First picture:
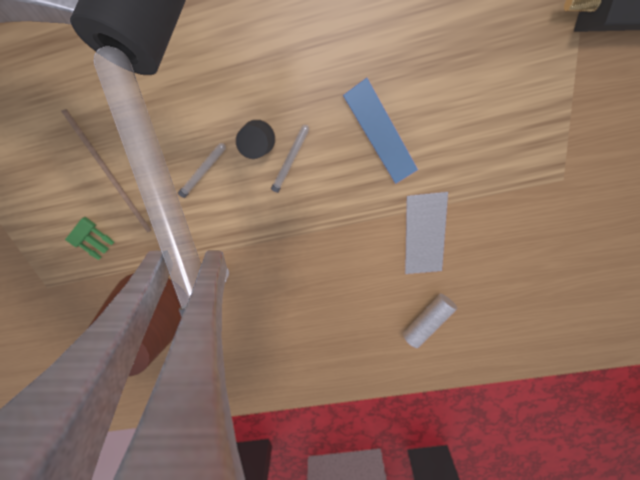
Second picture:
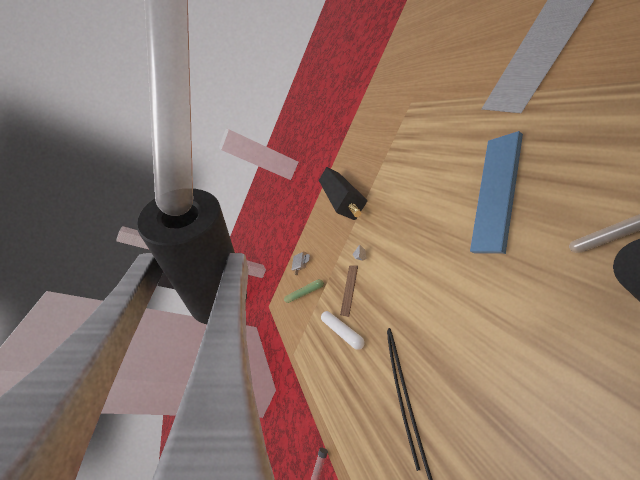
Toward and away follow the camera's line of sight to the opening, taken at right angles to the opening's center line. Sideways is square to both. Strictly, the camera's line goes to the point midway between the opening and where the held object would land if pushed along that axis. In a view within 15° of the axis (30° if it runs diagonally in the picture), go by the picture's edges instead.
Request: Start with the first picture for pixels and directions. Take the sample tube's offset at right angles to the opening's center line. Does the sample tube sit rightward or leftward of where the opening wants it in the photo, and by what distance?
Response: Leftward, 1.5 mm

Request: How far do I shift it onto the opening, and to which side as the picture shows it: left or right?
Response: 1.5 mm to the right

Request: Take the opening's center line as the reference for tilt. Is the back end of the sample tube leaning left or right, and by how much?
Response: Right, 33°

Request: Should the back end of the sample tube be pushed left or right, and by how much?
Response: Left, 33°

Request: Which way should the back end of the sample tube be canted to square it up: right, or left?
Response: It should be canted left.
